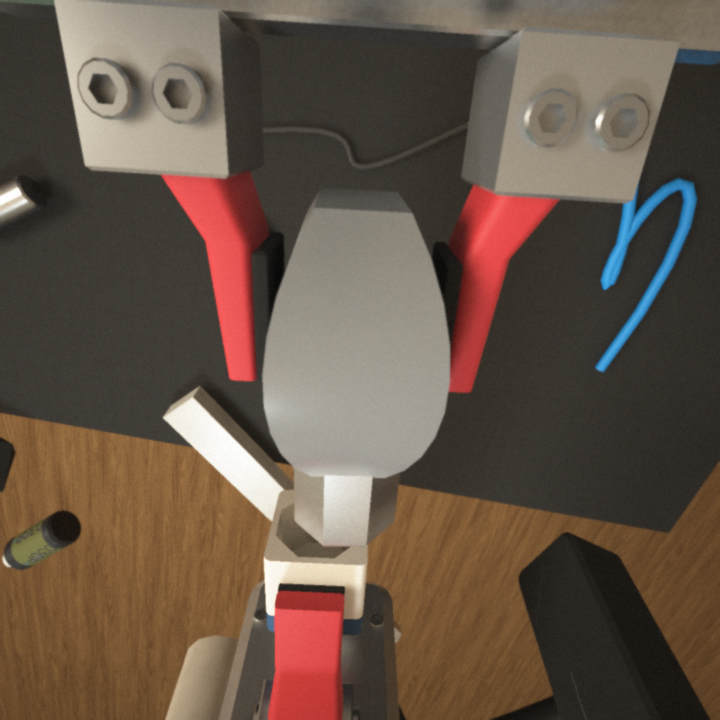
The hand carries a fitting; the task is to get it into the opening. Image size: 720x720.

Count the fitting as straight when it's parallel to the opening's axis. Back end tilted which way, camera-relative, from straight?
Toward the camera.
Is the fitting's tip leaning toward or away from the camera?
It's leaning away from the camera.
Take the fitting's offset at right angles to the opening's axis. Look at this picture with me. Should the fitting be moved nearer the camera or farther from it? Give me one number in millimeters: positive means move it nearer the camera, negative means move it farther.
-11.2 mm
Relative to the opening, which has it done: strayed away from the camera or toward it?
toward
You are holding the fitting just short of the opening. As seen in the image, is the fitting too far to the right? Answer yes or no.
Yes
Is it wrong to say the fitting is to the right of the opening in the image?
No
